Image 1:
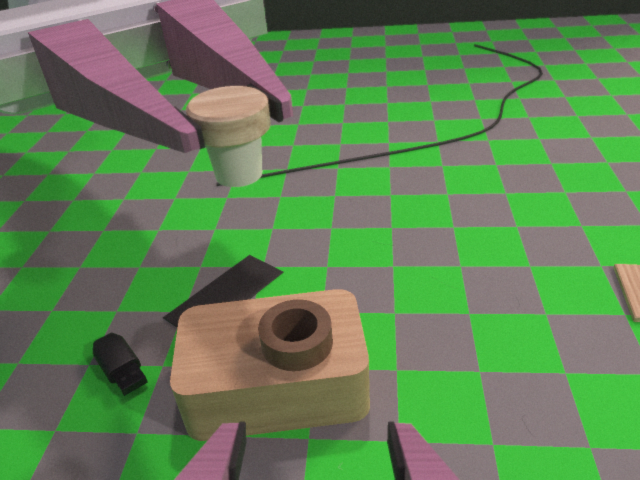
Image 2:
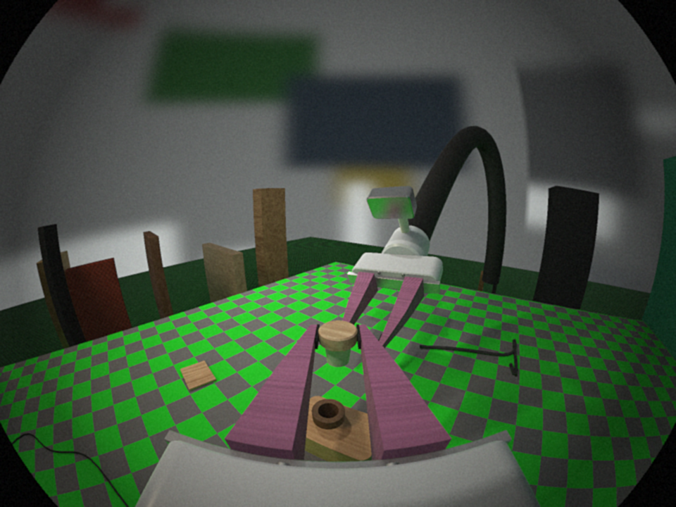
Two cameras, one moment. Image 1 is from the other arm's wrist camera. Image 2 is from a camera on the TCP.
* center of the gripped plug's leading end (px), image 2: [338, 360]
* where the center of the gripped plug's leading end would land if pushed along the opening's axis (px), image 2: [337, 417]
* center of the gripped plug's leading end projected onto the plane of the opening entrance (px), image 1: [265, 321]

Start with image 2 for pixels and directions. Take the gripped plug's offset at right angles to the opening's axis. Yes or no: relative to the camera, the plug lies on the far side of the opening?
No

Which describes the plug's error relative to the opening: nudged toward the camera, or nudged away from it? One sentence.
It's nudged toward the camera.
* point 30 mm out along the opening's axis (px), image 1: [287, 268]

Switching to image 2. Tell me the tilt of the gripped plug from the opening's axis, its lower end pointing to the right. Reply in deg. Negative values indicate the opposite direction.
0
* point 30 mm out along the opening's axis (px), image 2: [327, 389]
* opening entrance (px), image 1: [294, 324]

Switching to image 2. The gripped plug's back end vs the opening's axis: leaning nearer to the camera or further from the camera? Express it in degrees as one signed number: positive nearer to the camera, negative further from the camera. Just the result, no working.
-1
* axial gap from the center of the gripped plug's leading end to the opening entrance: 70.4 mm
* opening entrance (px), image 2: [328, 410]
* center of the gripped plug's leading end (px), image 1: [239, 174]

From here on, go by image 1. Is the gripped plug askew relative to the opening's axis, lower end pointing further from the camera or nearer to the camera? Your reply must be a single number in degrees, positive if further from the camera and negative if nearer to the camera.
0

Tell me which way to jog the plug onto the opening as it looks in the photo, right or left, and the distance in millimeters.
Right, 11.7 millimeters

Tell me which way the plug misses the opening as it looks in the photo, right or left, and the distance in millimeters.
Left, 11.7 millimeters
